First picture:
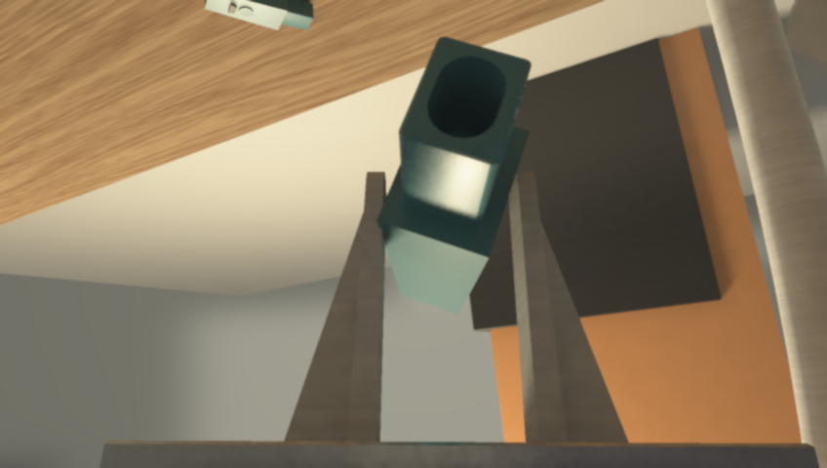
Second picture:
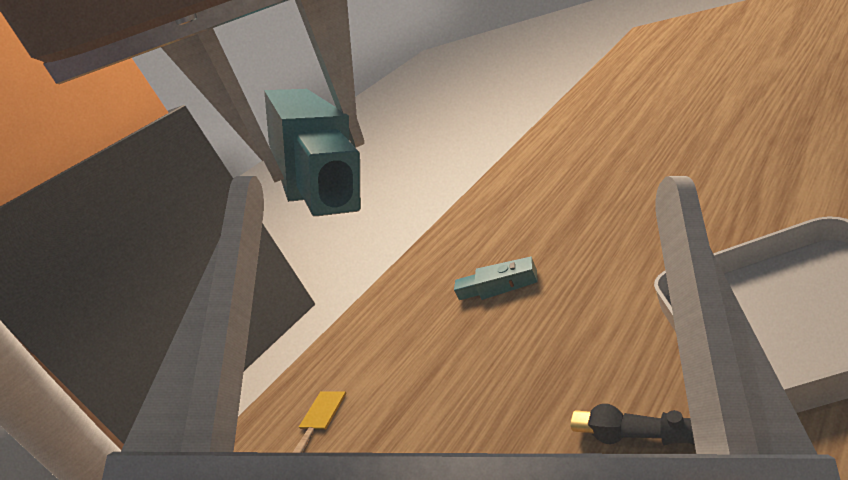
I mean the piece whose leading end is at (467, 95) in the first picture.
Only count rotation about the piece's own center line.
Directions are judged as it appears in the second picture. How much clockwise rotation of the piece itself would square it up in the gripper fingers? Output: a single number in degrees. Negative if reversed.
-20

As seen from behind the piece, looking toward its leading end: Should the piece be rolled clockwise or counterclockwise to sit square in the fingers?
Clockwise

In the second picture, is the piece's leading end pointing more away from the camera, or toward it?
Toward
